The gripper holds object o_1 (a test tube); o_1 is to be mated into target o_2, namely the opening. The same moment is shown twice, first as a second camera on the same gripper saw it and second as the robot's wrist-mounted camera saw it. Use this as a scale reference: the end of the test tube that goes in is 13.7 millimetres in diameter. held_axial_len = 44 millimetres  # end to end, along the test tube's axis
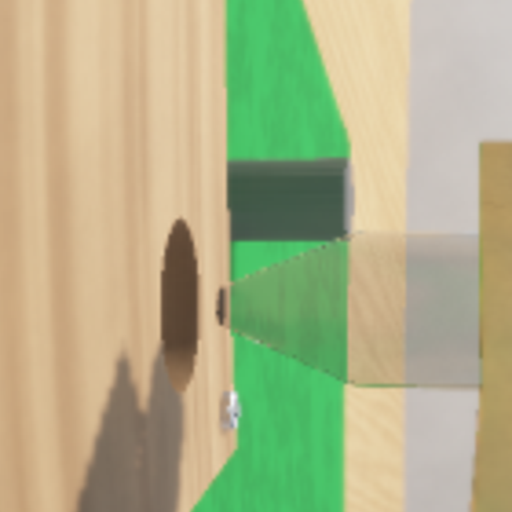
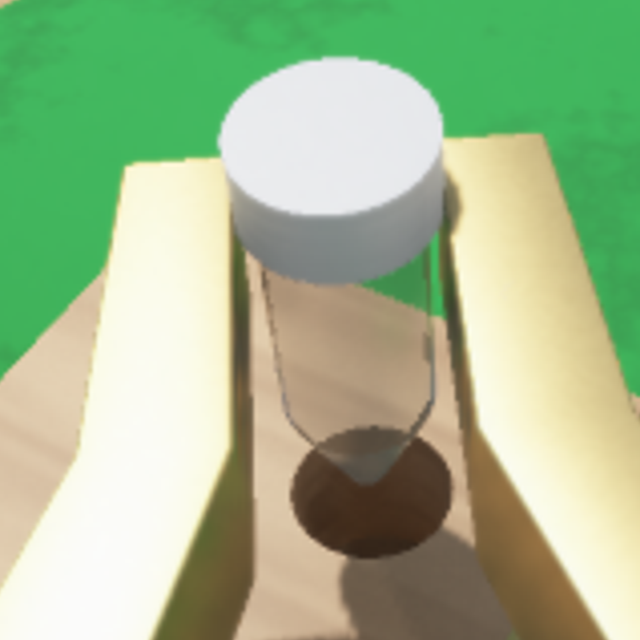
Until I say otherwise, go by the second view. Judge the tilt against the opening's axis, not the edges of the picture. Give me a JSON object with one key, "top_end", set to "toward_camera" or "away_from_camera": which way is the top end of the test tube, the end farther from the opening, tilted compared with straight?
{"top_end": "toward_camera"}
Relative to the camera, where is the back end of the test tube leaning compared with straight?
Toward the camera
